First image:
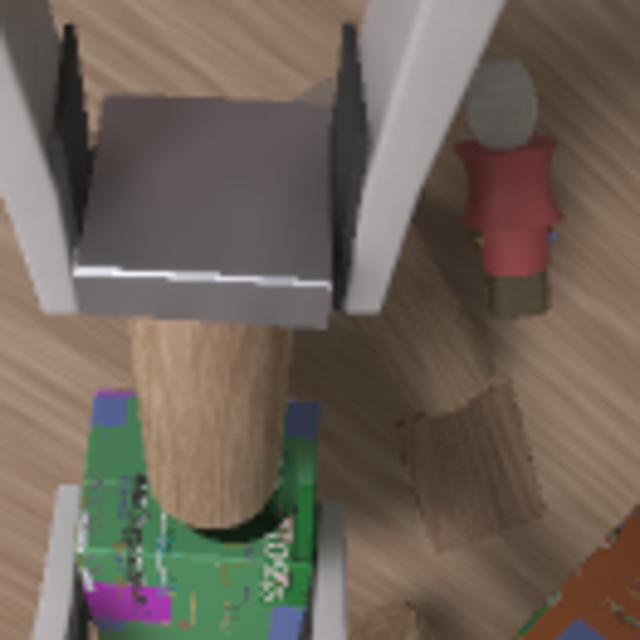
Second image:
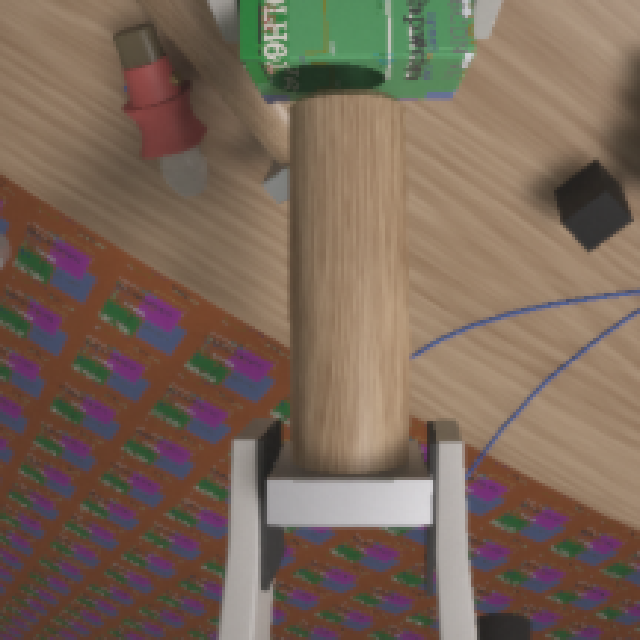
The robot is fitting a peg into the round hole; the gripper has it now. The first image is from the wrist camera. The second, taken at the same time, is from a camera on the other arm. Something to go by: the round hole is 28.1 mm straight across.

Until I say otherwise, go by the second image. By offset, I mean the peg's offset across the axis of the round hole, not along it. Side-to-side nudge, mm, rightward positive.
-4 mm
